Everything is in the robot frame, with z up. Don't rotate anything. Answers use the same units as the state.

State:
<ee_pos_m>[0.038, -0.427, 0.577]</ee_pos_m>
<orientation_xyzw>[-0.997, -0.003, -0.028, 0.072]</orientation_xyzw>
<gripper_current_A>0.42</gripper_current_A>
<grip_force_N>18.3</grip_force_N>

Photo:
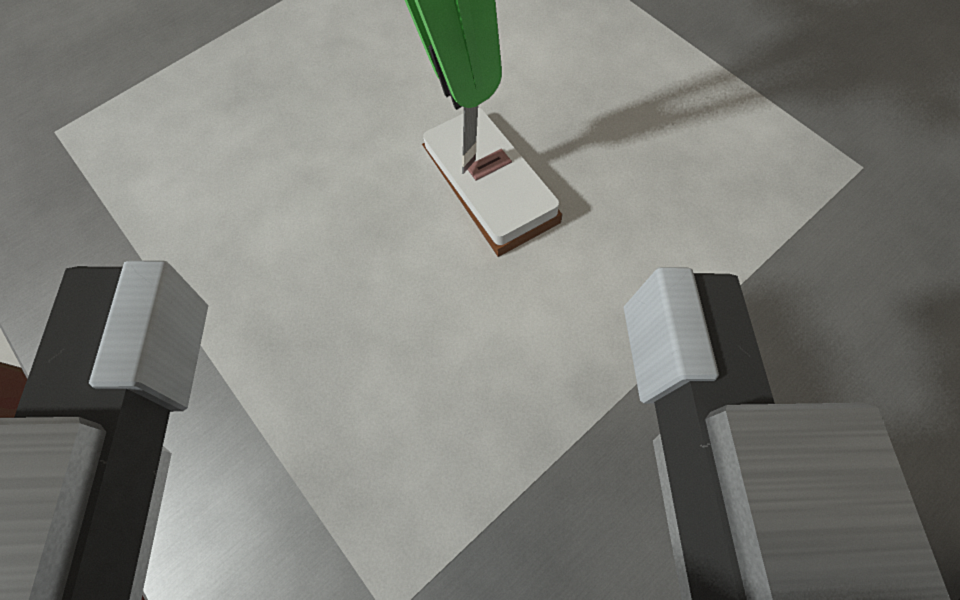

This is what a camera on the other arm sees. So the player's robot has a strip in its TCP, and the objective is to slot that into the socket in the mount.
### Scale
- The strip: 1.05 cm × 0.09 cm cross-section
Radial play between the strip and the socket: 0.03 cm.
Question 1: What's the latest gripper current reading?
0.42 A
